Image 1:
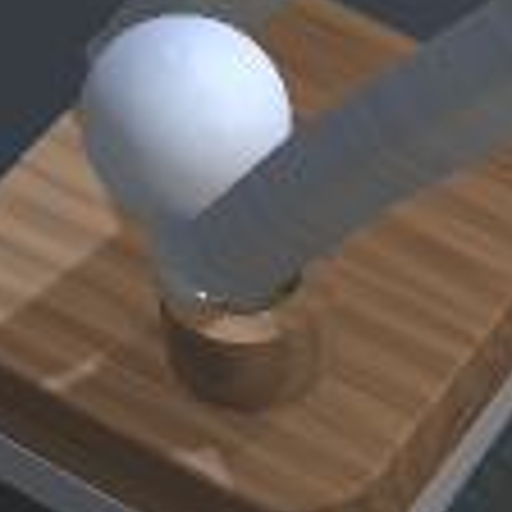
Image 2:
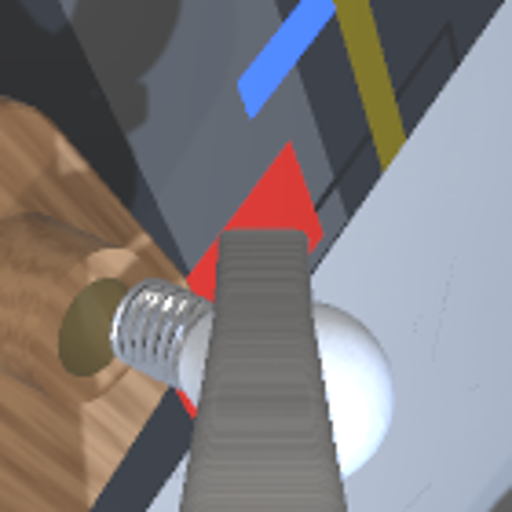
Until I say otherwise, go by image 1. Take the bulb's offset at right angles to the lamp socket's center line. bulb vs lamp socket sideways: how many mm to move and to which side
4.8 mm, right

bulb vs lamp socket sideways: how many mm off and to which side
4.8 mm, left

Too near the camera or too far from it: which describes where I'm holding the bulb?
Too near the camera.

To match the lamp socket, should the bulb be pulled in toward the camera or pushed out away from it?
Pushed out
